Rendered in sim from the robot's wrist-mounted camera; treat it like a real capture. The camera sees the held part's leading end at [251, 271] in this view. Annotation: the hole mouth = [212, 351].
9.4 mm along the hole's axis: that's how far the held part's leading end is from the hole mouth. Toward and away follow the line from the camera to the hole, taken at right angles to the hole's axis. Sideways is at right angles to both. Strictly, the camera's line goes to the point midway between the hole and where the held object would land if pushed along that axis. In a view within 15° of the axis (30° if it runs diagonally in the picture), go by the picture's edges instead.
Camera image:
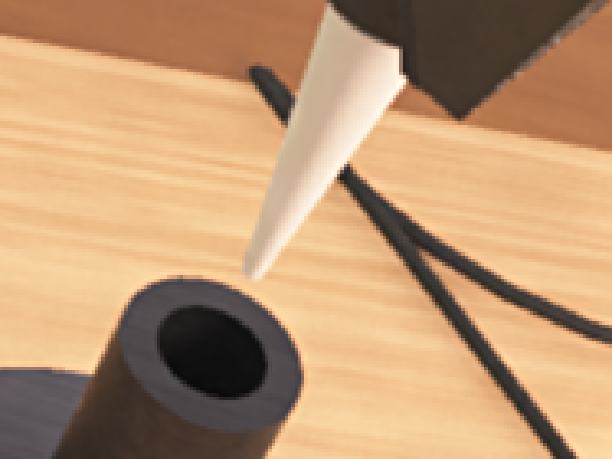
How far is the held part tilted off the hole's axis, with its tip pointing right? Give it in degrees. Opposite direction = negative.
0
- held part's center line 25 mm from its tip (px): [378, 25]
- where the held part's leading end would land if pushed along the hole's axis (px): [208, 353]
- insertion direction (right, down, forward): [-0.33, 0.75, 0.57]
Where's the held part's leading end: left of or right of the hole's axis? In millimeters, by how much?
left, 0.2 mm
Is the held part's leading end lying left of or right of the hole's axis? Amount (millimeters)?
left, 0.2 mm
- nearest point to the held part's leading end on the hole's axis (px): [255, 269]
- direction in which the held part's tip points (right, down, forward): [-0.32, 0.76, 0.57]
